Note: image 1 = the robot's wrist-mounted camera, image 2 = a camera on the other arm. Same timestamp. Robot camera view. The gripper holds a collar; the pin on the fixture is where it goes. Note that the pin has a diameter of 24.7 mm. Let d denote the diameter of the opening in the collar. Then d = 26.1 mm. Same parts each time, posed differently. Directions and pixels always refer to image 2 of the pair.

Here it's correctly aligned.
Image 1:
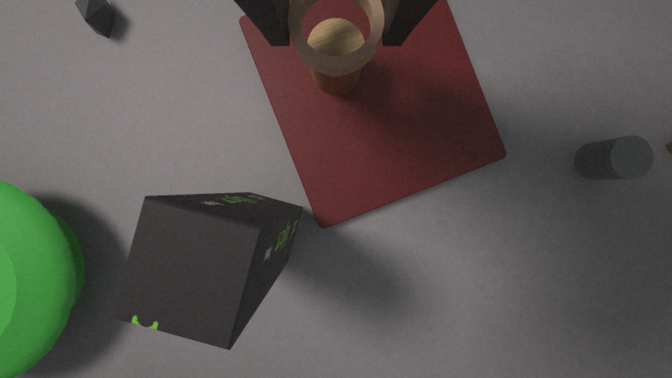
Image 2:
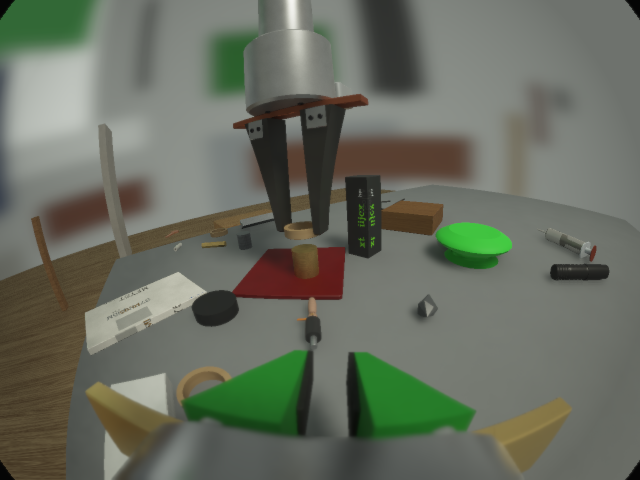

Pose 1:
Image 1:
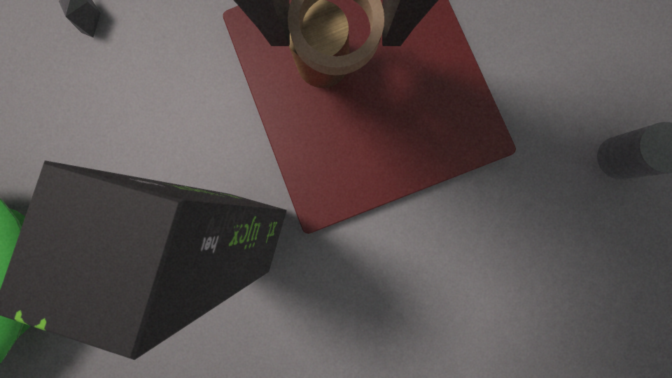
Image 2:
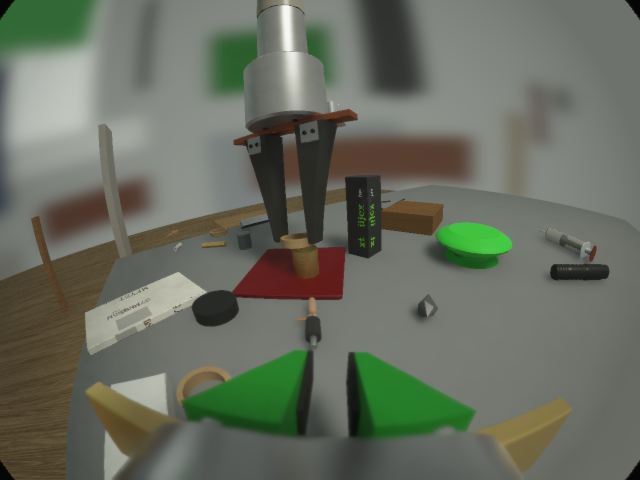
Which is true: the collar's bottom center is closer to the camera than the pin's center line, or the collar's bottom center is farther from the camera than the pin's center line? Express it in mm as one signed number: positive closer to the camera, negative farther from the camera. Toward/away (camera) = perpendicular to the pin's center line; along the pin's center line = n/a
-6
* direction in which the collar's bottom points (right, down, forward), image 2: [0.08, 0.97, 0.22]

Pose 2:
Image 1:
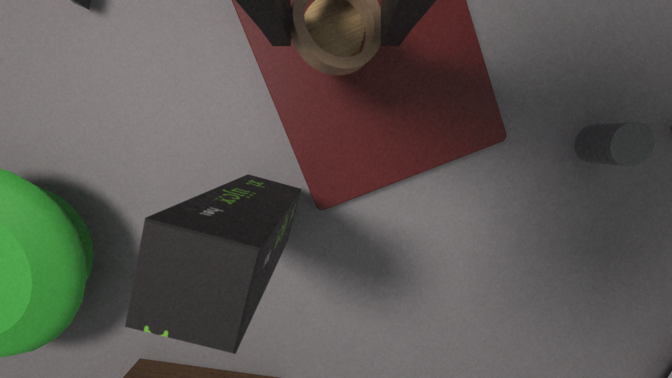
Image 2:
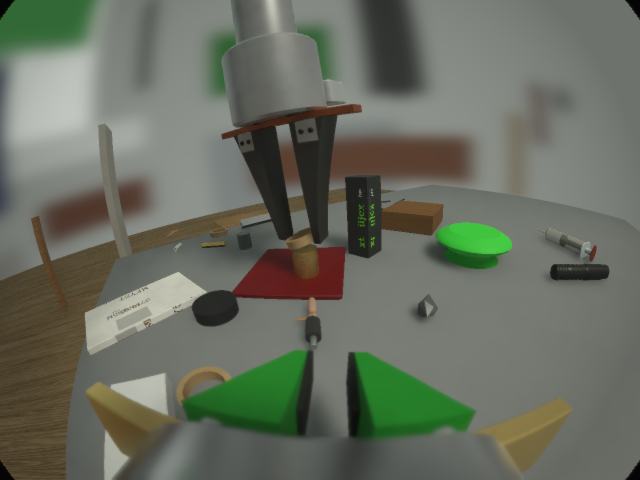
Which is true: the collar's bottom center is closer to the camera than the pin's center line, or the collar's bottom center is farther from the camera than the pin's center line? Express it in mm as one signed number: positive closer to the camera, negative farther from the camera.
-2
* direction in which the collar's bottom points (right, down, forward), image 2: [0.41, 0.87, 0.27]

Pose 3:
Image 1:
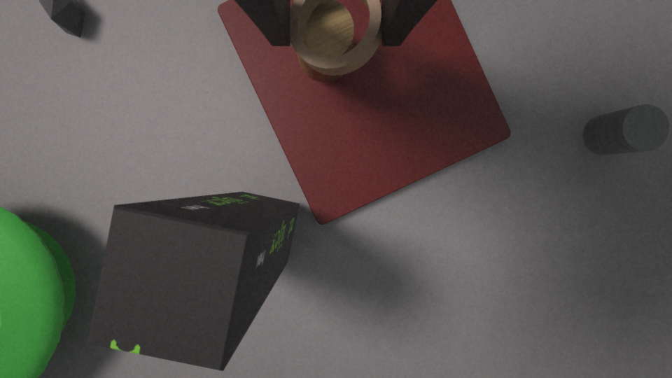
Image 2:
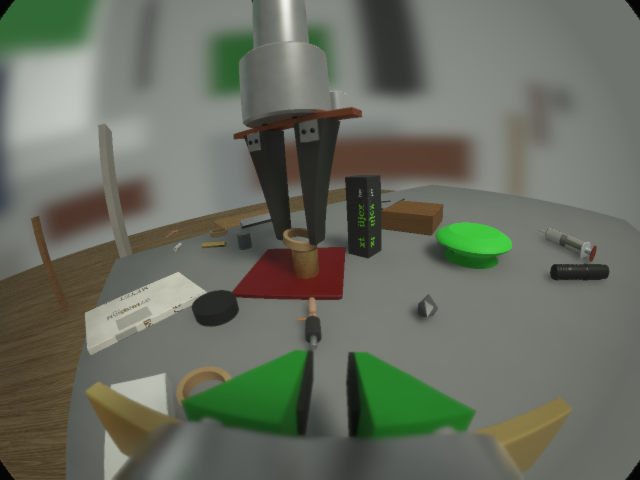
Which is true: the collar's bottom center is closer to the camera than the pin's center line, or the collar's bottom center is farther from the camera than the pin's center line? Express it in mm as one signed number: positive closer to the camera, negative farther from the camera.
-6
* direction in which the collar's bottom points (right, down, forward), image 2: [-0.13, 0.89, 0.44]
